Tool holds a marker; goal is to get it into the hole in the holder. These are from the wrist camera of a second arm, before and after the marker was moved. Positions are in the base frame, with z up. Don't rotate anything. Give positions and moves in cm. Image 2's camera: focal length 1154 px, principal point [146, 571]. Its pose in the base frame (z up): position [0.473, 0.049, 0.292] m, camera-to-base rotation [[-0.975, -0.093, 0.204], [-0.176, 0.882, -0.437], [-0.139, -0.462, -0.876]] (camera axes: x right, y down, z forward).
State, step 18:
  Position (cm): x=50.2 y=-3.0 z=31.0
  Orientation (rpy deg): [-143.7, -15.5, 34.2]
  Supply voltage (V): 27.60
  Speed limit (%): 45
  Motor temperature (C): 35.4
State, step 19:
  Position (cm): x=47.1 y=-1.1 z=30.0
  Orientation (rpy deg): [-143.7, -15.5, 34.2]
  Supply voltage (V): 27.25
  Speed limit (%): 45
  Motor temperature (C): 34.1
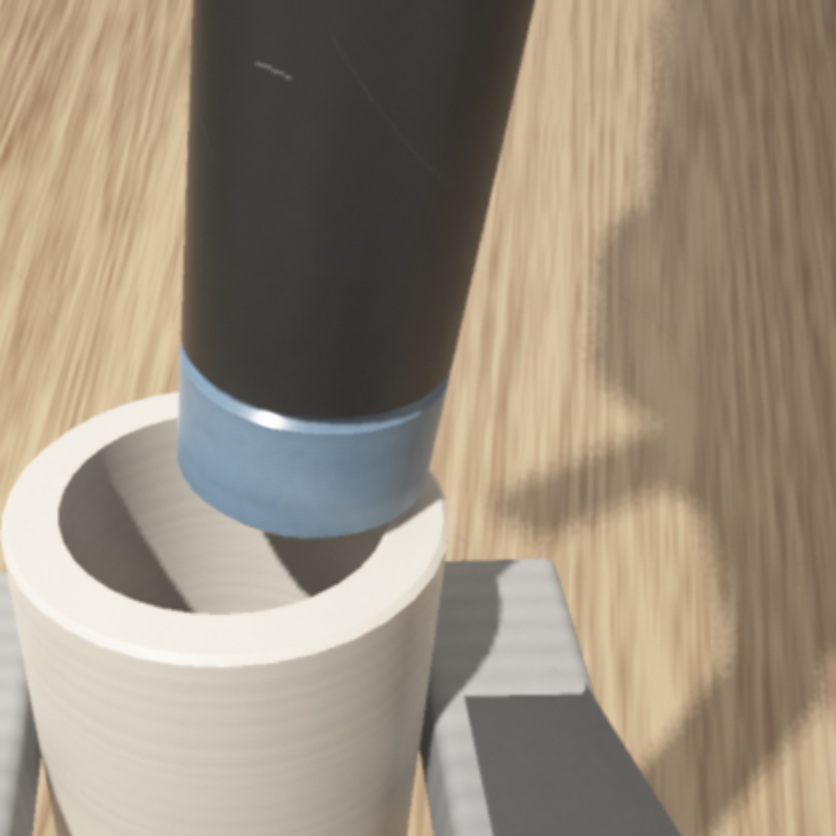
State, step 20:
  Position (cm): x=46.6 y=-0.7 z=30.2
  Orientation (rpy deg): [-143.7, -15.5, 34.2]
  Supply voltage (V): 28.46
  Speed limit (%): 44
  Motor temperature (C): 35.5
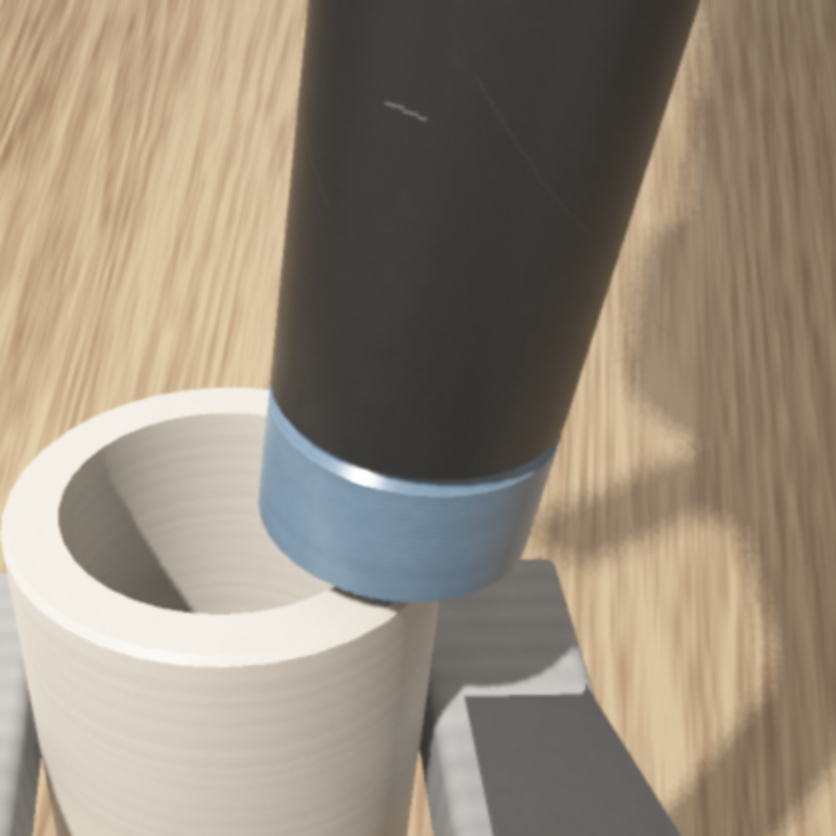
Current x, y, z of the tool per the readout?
x=46.6 y=-0.7 z=30.2
